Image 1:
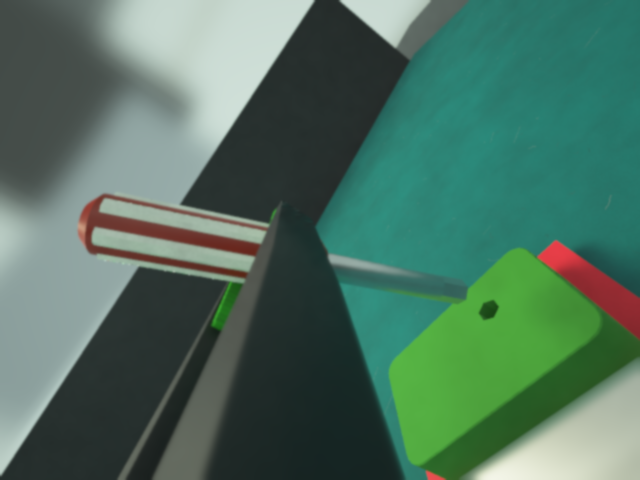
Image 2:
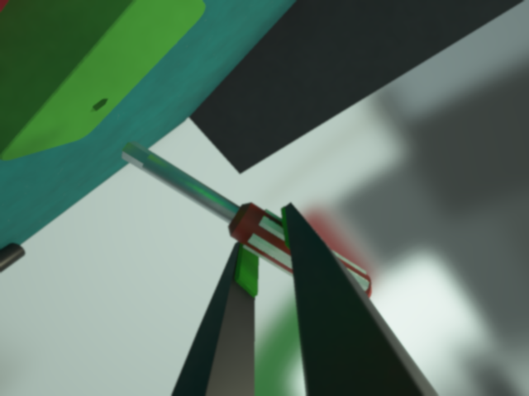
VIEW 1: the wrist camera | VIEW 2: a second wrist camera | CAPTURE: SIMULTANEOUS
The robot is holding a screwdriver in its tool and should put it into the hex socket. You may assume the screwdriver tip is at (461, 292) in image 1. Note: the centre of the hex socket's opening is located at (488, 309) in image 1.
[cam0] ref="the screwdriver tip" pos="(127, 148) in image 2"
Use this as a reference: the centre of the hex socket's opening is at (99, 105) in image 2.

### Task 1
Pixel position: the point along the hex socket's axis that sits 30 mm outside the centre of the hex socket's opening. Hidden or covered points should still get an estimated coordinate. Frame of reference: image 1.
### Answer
(431, 272)

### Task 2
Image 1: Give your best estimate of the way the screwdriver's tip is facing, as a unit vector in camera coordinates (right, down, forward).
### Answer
[0.95, 0.20, 0.23]

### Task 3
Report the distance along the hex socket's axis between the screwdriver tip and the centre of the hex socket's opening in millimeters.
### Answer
20.2 mm

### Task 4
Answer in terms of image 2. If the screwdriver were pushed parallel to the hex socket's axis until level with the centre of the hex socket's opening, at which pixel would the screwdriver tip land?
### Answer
(87, 109)

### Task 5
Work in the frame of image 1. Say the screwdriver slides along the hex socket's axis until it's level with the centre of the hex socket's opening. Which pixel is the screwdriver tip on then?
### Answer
(500, 318)

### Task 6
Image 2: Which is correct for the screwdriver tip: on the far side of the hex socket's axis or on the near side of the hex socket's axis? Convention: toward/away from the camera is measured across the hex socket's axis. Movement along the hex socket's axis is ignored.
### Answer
Near side

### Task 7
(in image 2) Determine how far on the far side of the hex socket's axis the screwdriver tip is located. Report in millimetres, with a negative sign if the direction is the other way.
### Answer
-5.2

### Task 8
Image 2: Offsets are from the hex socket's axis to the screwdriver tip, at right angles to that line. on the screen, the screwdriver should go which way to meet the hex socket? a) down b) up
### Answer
b

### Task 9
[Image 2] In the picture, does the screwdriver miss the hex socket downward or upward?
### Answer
It misses downward in the picture.

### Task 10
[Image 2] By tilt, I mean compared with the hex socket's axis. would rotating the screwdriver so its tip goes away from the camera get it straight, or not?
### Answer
no

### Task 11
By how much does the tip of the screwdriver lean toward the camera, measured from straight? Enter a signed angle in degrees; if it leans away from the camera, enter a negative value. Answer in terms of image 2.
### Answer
-15°

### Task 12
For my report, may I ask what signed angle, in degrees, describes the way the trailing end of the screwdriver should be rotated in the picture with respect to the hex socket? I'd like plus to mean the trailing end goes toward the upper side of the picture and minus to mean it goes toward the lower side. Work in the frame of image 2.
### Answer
-13°

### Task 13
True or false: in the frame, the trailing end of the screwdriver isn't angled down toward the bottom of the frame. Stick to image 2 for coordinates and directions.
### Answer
True
